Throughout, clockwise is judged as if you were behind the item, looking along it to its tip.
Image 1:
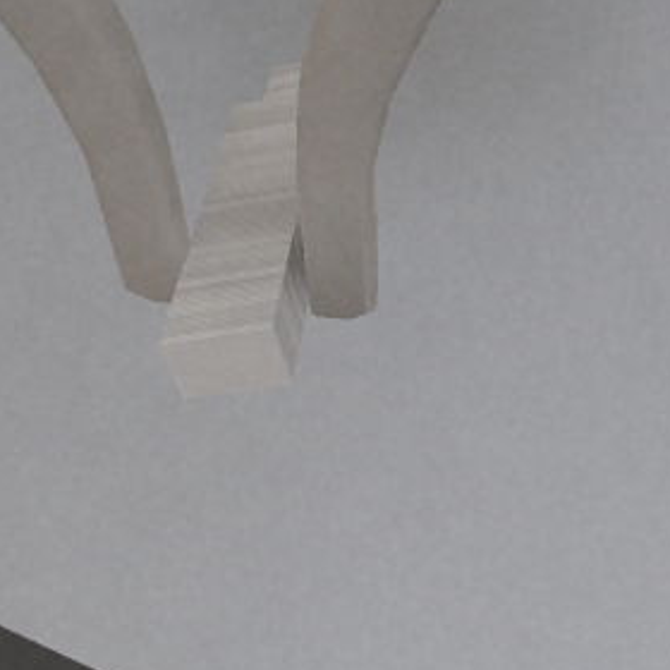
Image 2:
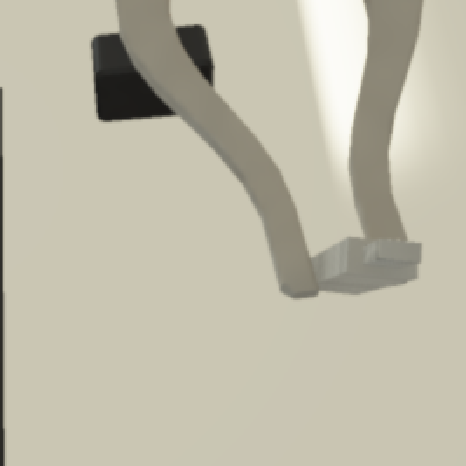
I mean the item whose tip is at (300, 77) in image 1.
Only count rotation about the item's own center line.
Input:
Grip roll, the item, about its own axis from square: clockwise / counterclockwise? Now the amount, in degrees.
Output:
Counterclockwise, 14.9 degrees
